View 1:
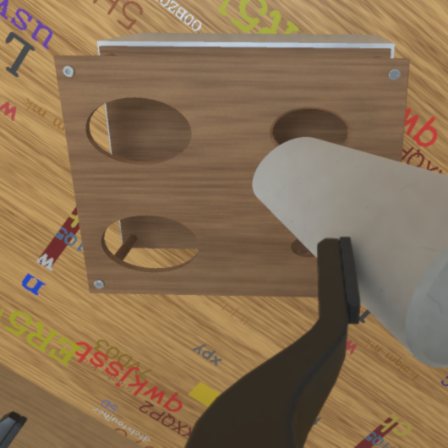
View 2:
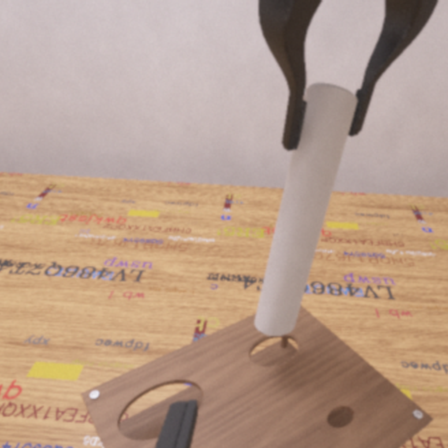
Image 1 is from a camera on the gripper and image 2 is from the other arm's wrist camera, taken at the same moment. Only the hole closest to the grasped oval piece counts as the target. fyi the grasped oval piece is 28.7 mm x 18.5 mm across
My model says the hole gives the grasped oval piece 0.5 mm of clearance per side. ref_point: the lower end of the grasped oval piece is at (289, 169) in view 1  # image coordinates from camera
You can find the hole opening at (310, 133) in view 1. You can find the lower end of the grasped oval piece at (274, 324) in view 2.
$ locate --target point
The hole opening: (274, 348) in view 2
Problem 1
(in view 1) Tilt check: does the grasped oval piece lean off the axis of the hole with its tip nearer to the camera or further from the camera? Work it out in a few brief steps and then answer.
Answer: Tip at (289, 169)
50 mm back along its center line: (352, 205)
If it were straight, that would be at (282, 248)
The difference has a component of 38.4 px nearer to the camera
At about 3.93 px/mm, that's 38.4 / 3.93 = 9.8 mm
Its back end leans asin(9.8 / 50) = 11° that way, so its tip points further from the camera
Answer: further

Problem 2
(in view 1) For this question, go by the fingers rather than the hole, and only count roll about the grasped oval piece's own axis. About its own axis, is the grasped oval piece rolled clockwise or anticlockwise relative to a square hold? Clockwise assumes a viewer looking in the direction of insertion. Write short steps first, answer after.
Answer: Across its tip, its midline runs from (257, 192) to (321, 147)
Square in the fingers, that would run from (251, 171) to (326, 168)
So it's rolled about 33° anticlockwise
Answer: anticlockwise

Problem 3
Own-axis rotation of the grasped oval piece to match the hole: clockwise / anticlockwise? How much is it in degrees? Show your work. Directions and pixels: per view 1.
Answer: Across its tip, its midline runs from (257, 192) to (321, 147)
Matched to the hole, that would run from (251, 172) to (326, 166)
So it's rolled about 31° anticlockwise
Answer: clockwise, 31°

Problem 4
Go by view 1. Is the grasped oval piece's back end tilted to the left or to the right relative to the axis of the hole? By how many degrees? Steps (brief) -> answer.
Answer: Tip at (289, 169)
50 mm back along its center line: (352, 205)
If it were straight, that would be at (282, 248)
The difference has a component of 69.0 px to the right
At about 4.37 px/mm, that's 69.0 / 4.37 = 15.8 mm
Its back end leans asin(15.8 / 50) = 18° that way, so its tip points to the left
Answer: right, 18°

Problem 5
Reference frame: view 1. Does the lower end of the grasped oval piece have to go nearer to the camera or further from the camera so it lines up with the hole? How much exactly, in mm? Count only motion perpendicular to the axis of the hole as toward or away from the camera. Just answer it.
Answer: nearer, 4.9 mm

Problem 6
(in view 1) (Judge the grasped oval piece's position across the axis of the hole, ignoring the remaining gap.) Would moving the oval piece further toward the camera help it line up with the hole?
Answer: Yes
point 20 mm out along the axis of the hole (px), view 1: (310, 150)
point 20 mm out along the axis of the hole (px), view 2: (278, 322)
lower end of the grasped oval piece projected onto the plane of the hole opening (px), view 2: (270, 359)
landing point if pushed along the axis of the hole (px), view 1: (292, 145)

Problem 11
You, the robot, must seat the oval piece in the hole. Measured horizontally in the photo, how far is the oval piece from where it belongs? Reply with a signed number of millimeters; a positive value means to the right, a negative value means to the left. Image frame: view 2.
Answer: -1.8 mm

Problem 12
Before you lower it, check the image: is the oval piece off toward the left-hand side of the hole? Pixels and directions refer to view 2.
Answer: Yes
